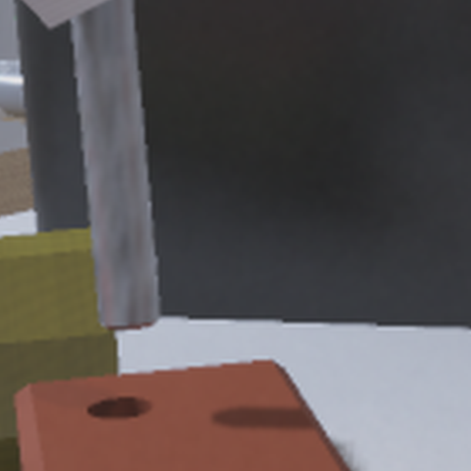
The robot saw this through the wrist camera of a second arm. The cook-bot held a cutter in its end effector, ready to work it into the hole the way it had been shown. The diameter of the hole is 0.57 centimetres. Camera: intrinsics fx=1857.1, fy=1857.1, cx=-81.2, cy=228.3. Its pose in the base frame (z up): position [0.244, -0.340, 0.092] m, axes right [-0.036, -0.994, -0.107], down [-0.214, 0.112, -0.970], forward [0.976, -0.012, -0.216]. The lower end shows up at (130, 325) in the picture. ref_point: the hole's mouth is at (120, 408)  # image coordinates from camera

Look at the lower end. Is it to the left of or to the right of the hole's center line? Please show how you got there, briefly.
Lower end at (130, 325), hole at (120, 408)
Gap along the axis ≈ 7.6 mm
Pushed straight in, it lands at (138, 412)
Its miss has a component of 17.4 px right
Scale that way ≈ 11.88 px/mm
Offset = 17.4 / 11.88 = 1.5 mm
Answer: right

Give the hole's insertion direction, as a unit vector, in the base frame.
[0.00, 0.00, -1.00]

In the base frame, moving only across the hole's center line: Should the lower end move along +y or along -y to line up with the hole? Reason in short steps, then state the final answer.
Move right ≈ -1.5 mm, along [-0.12, -0.99, 0.00]
Move to the far side ≈ 1.5 mm, along [0.99, -0.12, 0.00]
y: -1.5 × -0.99 + 1.5 × -0.12 = 1.3 mm
Answer: +y

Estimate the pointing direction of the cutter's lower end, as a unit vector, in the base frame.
[-0.10, 0.01, -0.99]

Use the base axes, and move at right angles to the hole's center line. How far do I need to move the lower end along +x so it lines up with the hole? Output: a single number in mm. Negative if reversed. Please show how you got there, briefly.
Move right ≈ -1.5 mm, along [-0.12, -0.99, 0.00]
Move to the far side ≈ 1.5 mm, along [0.99, -0.12, 0.00]
x: -1.5 × -0.12 + 1.5 × 0.99 = 1.7 mm
Answer: 1.7

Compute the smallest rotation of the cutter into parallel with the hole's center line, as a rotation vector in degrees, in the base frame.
[0, -6, 0]
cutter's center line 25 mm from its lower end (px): (103, 25)
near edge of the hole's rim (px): (121, 419)
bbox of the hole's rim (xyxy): [86, 397, 153, 419]
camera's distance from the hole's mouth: 16.0 cm
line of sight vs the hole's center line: 71 degrees
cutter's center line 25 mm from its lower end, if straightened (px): (105, 27)
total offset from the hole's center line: 2.1 mm
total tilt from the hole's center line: 6 degrees
